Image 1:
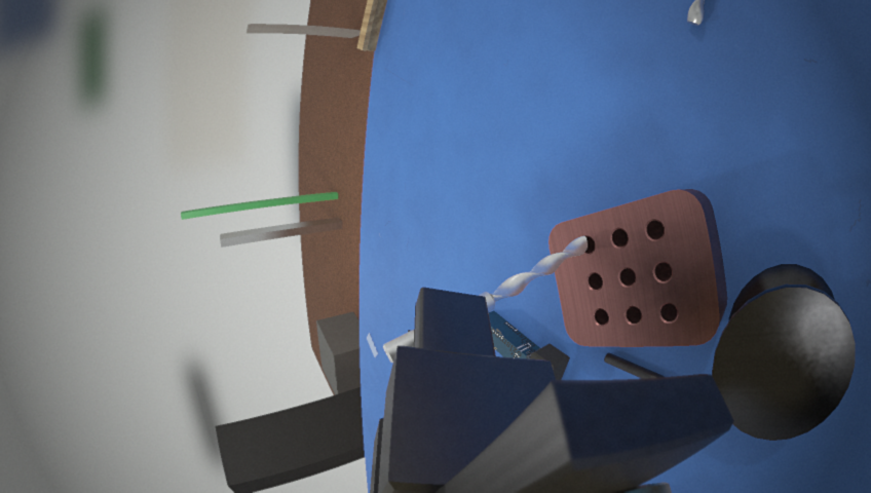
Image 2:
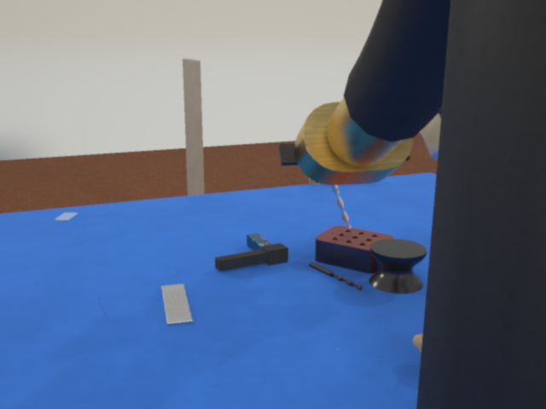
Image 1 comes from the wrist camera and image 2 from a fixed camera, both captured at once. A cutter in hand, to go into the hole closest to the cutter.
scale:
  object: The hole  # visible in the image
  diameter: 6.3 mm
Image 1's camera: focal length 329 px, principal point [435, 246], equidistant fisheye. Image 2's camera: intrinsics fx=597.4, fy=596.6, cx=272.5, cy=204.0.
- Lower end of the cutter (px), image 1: [584, 243]
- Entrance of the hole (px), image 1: [586, 245]
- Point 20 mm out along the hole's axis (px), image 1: [556, 254]
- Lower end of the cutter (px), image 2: [348, 228]
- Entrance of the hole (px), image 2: [347, 230]
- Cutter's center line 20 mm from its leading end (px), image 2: [342, 210]
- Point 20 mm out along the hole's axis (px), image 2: [348, 210]
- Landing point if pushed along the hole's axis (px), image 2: [348, 230]
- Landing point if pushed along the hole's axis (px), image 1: [587, 242]
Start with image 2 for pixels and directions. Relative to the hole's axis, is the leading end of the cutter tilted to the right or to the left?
Right
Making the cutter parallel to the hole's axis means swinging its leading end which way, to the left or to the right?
Left
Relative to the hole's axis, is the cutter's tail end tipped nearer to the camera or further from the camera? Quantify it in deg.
Nearer, 5°
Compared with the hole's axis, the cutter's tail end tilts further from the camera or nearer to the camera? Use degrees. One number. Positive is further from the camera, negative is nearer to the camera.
-5
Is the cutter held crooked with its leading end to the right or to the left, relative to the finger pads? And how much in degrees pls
Right, 20°
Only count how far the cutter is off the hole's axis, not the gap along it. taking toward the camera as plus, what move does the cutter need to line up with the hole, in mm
+0.7 mm
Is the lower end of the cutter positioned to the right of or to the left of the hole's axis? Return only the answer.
Right
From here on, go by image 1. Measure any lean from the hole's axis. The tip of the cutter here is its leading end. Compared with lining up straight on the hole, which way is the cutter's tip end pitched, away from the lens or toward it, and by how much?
Toward the lens, 17°
